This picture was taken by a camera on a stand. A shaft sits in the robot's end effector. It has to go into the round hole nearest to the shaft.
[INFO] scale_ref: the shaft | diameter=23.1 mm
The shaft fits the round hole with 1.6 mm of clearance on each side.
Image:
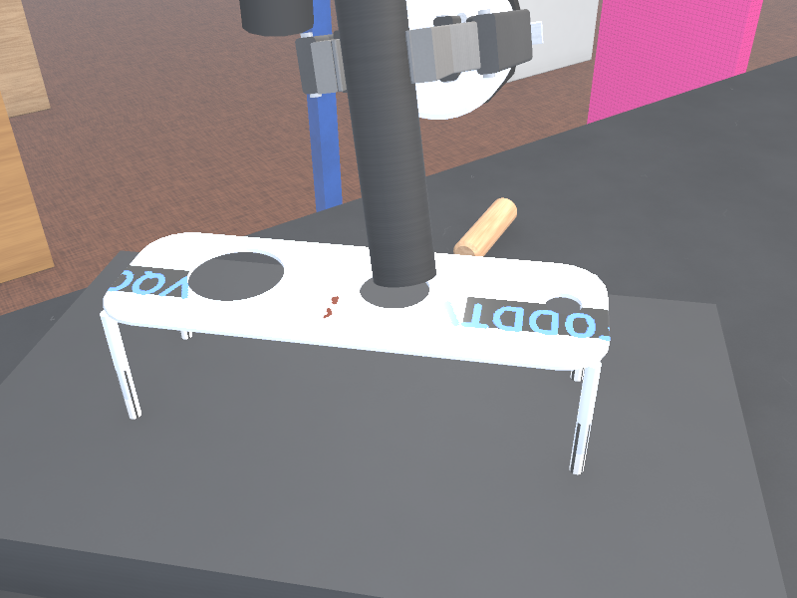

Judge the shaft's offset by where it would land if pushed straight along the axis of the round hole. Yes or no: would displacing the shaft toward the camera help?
No

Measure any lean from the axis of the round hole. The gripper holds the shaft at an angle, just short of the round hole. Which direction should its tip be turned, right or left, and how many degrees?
Left, 6 degrees

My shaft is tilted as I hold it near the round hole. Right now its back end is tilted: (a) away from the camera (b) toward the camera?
a

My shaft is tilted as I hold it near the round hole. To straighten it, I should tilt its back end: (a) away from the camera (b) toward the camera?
b

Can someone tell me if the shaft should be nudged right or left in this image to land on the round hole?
It should be nudged left.

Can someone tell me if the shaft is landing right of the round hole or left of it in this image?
It's landing right of it.
